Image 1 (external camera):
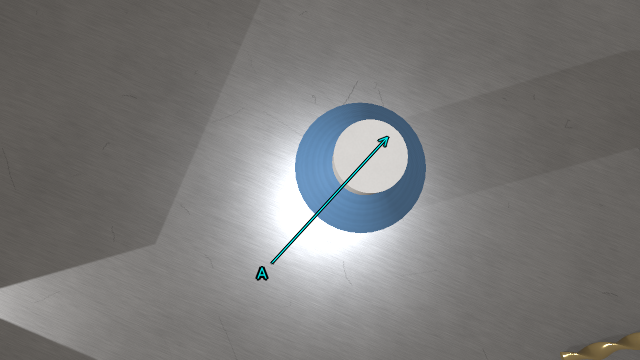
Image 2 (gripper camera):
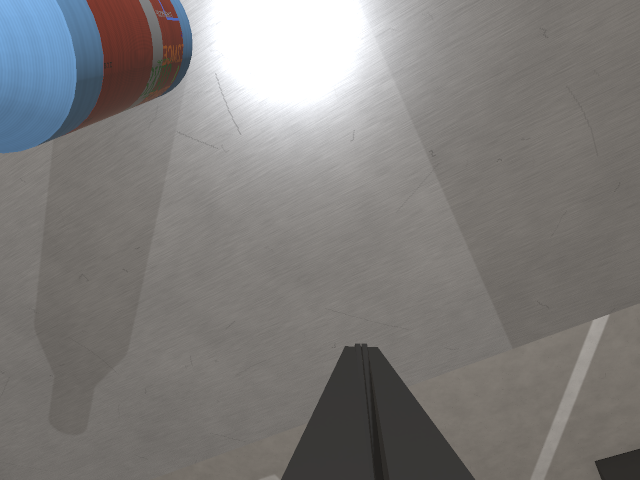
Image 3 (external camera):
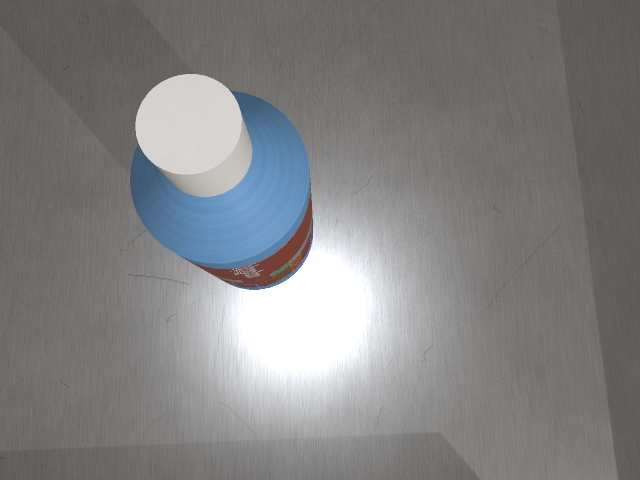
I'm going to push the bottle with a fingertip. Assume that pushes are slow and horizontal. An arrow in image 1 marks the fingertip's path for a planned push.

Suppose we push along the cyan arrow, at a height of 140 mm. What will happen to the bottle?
It starts to tip over.
